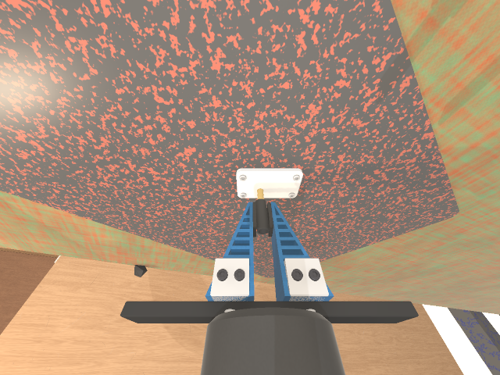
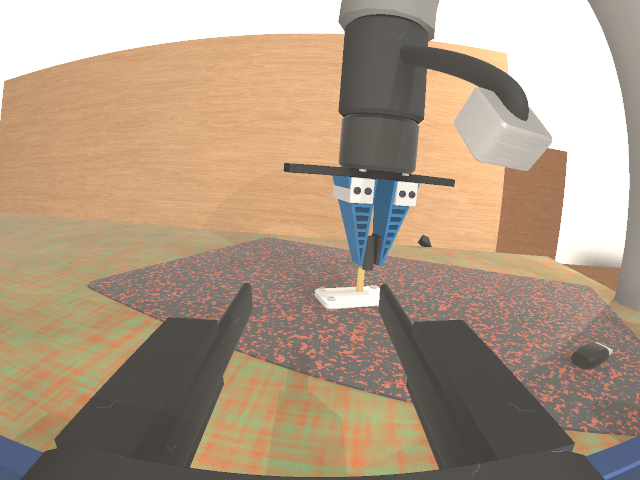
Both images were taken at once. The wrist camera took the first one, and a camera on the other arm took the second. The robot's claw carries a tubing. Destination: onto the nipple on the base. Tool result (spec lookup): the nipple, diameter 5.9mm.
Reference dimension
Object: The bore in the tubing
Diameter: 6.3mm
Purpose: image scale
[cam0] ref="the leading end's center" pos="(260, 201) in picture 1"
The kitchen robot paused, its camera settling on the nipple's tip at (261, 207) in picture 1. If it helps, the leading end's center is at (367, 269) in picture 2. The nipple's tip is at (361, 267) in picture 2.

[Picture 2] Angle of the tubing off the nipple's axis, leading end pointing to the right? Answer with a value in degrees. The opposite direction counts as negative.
+3
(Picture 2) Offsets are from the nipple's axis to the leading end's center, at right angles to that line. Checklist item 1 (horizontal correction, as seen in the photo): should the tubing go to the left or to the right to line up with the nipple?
Left
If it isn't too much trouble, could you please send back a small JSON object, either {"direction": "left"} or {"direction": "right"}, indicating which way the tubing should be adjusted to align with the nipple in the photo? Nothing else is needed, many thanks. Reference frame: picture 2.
{"direction": "left"}
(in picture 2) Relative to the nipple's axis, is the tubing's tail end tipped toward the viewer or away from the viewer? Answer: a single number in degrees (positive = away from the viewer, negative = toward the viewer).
+2
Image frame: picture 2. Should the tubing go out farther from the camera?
Yes
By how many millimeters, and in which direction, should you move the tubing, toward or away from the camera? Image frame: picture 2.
6.9 mm away from the camera
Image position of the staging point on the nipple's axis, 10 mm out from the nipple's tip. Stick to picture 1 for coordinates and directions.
(262, 217)
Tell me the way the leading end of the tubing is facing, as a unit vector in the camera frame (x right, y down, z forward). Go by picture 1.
[-0.04, -0.75, 0.67]
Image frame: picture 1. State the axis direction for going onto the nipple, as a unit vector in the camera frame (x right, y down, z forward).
[-0.01, -0.71, 0.70]
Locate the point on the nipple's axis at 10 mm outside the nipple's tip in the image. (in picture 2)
(362, 255)
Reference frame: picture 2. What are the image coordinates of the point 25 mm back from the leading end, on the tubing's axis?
(369, 236)
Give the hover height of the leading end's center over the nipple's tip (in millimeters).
1.0 mm
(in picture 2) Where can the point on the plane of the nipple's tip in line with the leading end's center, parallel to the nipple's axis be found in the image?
(367, 270)
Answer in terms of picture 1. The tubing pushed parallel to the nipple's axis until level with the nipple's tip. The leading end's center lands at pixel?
(260, 200)
